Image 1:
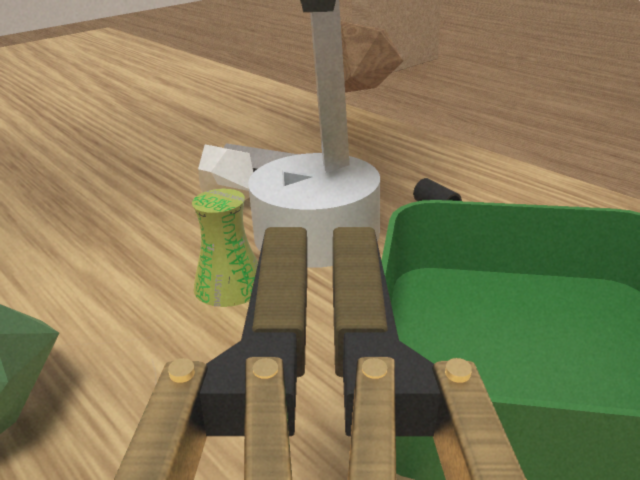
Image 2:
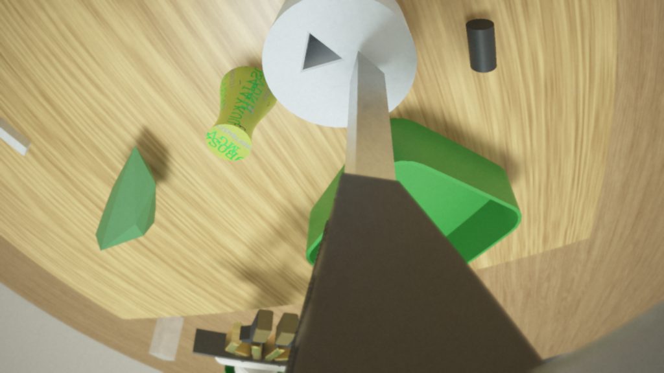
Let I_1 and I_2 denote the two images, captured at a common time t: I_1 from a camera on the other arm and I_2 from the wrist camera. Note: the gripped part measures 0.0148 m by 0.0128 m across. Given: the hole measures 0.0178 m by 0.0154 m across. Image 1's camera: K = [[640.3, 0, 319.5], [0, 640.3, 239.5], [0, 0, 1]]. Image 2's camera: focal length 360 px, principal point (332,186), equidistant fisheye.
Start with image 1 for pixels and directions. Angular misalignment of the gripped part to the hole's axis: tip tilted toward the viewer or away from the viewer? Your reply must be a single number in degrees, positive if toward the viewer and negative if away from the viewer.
+2
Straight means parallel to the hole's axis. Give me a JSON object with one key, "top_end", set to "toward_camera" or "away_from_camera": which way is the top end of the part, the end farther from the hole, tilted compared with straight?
{"top_end": "away_from_camera"}
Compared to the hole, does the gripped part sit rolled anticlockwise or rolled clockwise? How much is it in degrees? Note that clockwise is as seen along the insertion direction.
0°
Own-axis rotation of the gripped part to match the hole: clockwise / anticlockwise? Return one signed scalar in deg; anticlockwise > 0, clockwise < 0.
0
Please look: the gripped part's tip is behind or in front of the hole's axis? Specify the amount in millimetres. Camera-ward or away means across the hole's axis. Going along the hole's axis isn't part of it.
Behind, 0.7 mm
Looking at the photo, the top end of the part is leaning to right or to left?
left
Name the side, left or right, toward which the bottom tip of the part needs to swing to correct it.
left
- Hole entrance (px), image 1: (294,177)
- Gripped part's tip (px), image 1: (332,166)
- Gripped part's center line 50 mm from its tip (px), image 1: (324,66)
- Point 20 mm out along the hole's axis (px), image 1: (291,139)
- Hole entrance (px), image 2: (317,54)
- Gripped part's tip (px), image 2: (364,68)
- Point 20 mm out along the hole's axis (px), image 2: (314,78)
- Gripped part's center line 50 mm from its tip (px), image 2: (364,142)
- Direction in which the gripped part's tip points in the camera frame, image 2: [0.07, -0.70, 0.71]
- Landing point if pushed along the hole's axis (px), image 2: (363,64)
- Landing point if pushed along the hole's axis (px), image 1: (332,174)
